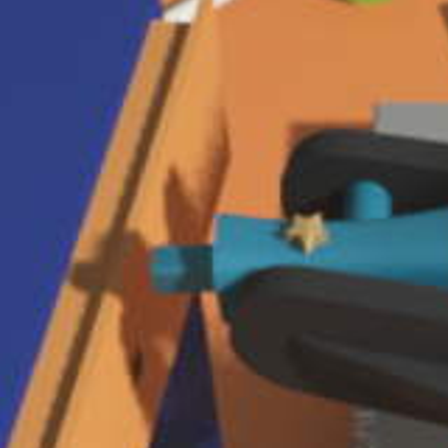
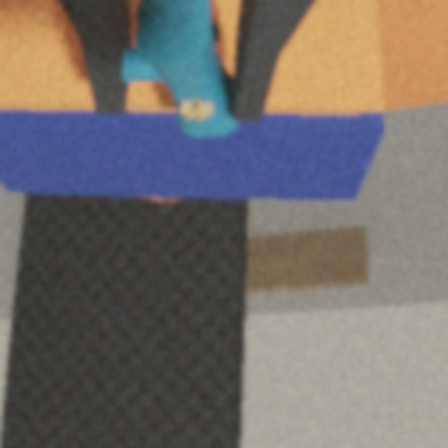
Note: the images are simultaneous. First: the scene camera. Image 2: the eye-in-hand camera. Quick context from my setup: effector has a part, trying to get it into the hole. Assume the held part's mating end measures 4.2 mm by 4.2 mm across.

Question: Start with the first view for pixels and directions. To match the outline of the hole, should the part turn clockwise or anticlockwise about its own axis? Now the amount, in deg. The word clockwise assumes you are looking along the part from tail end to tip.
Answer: Unclear from this view: somewhere between 23 degrees clockwise and 8 degrees anticlockwise. I'd look again from closer, or from another side.
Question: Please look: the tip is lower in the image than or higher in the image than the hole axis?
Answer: higher
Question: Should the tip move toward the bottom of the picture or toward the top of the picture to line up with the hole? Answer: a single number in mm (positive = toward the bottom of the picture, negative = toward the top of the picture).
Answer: 11.1
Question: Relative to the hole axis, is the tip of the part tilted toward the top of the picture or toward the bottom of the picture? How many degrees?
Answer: 8 degrees down
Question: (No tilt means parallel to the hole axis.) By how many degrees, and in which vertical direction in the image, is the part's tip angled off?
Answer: 8° down
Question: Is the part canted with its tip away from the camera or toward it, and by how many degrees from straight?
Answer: Tip toward the camera, 3°
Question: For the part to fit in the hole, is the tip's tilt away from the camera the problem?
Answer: No
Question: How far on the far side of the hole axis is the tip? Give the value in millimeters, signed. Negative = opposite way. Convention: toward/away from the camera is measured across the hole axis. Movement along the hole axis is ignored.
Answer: -17.7
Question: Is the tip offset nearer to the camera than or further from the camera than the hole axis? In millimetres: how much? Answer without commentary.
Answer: 17.7 mm nearer
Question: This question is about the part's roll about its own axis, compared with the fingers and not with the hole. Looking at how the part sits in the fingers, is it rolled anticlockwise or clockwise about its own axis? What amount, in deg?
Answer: Unclear from this view: somewhere between 8 degrees clockwise and 23 degrees anticlockwise. A closer look or another angle would help.
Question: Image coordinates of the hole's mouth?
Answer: (137, 365)
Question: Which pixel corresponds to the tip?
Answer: (155, 270)
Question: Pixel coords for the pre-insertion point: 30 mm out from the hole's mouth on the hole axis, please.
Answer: (388, 394)
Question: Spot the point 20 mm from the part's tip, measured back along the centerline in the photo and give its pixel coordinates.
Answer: (337, 263)
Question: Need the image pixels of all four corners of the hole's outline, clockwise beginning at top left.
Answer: (139, 337), (144, 363), (135, 393), (130, 368)
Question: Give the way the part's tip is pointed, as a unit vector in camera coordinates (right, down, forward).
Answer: [-0.98, 0.02, 0.17]
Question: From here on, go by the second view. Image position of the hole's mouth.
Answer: (206, 32)
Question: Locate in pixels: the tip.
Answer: (216, 121)
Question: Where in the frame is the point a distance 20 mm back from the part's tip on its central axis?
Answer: (193, 70)
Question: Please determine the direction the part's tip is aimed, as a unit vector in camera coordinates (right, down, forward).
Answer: [0.20, 0.36, 0.91]
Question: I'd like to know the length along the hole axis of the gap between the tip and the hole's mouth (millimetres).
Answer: 5.0
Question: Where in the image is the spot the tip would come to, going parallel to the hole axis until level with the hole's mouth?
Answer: (216, 133)
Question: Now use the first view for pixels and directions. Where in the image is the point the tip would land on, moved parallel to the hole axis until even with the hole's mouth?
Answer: (110, 265)
